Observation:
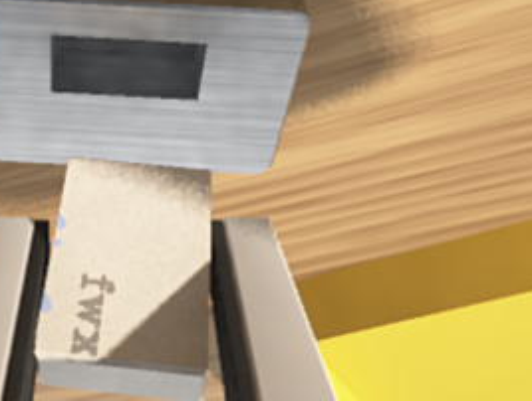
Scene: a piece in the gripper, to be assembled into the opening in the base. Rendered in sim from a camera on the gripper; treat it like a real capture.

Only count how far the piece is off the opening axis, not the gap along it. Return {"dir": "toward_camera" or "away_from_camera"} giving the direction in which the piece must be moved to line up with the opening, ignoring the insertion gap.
{"dir": "toward_camera"}

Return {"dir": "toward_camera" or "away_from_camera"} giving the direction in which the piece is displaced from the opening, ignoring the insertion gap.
{"dir": "away_from_camera"}

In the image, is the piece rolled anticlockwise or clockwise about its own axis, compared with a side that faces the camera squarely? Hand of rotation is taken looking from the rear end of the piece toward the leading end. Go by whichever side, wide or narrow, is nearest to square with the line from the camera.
anticlockwise

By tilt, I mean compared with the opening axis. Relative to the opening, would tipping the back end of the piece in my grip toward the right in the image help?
Yes

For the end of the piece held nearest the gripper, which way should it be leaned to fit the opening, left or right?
right

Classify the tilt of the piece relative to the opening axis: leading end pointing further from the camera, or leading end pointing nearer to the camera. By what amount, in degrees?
nearer, 3°

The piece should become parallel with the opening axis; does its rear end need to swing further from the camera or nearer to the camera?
nearer

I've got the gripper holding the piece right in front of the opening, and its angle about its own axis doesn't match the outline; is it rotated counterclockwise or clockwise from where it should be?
It's rotated 3° counterclockwise from where it should be.
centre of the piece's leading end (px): (140, 179)
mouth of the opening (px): (126, 68)
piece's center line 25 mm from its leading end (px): (123, 347)
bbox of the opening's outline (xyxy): [50, 34, 207, 100]
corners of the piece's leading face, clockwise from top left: (74, 157), (206, 169), (203, 200), (77, 188)
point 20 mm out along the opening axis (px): (123, 170)
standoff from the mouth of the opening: 15.8 mm
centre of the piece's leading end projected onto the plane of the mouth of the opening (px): (141, 101)
